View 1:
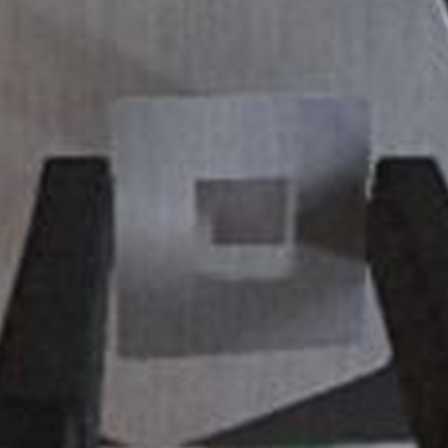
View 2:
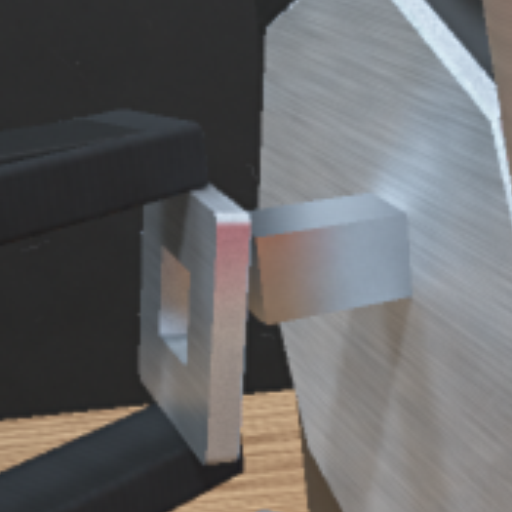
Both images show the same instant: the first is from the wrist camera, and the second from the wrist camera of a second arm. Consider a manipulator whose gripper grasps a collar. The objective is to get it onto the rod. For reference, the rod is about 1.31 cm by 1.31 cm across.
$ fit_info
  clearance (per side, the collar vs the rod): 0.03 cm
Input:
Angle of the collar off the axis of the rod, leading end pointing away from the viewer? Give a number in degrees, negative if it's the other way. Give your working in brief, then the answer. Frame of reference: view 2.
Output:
Leading end at (206, 304)
10 mm back along its center line: (131, 306)
If it were straight, that would be at (132, 317)
The difference has a component of 0.7 px toward the viewer
At about 1.45 px/mm, that's 0.7 / 1.45 = 0.5 mm
Its rear end leans asin(0.5 / 10) = 3° that way, so its leading end points away from the viewer
Answer: 3

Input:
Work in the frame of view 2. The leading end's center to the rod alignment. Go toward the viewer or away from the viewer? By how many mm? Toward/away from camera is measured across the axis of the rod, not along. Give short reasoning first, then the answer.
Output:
Leading end at (206, 304), rod at (245, 269)
Gap along the axis ≈ 6.6 mm
Pushed straight on, it lands at (252, 295)
Its miss has a component of 1.2 px toward the viewer
Scale that way ≈ 1.94 px/mm
Offset = 1.2 / 1.94 = 0.6 mm
Answer: Away, 0.6 mm

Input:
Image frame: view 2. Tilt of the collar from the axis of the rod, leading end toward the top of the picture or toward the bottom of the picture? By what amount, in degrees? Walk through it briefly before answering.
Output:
Leading end at (206, 304)
10 mm back along its center line: (131, 306)
If it were straight, that would be at (132, 317)
The difference has a component of 11.4 px toward the top of the picture
At about 7.38 px/mm, that's 11.4 / 7.38 = 1.5 mm
Its rear end leans asin(1.5 / 10) = 9° that way, so its leading end points toward the bottom of the picture
Answer: Down, 9°

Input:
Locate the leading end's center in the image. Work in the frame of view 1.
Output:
(237, 223)

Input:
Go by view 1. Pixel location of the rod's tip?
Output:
(258, 200)

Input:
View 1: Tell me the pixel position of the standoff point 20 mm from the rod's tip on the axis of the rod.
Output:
(274, 229)

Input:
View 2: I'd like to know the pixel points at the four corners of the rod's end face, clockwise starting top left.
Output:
(225, 214), (256, 237), (265, 325), (236, 298)

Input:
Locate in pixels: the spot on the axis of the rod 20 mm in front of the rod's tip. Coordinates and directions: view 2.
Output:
(98, 294)

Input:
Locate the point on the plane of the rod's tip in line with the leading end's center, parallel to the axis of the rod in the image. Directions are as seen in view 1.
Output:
(234, 214)

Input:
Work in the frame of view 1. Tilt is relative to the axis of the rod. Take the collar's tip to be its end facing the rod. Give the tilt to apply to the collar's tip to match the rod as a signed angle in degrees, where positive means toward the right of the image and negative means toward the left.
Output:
+9°

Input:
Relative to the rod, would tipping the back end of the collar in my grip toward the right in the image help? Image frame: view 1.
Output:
No
